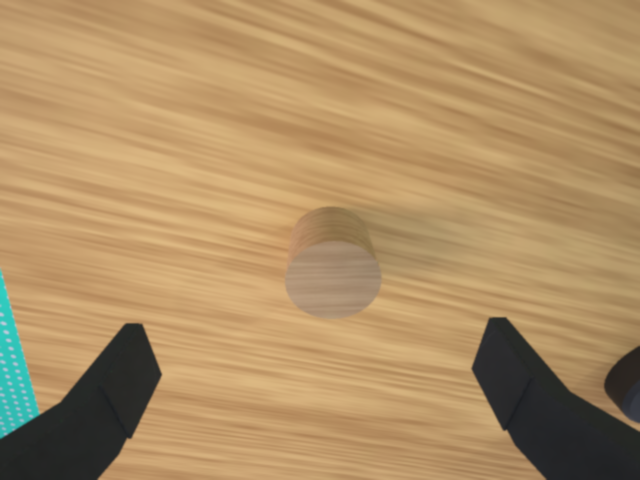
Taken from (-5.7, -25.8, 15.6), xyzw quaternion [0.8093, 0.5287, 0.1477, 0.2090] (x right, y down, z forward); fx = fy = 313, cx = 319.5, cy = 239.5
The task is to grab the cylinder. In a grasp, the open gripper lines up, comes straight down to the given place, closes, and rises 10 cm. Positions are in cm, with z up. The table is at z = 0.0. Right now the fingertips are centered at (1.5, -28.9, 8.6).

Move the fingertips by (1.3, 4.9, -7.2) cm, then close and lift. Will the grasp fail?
Yes.

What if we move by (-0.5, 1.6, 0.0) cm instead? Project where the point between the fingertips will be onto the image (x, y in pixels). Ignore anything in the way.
(357, 321)

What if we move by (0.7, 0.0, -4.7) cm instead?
(321, 275)

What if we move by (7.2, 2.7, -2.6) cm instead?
(427, 382)

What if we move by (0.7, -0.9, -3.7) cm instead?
(303, 296)

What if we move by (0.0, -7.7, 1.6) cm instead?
(95, 457)

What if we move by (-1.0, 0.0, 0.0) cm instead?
(303, 325)

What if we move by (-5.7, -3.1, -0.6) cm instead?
(126, 228)
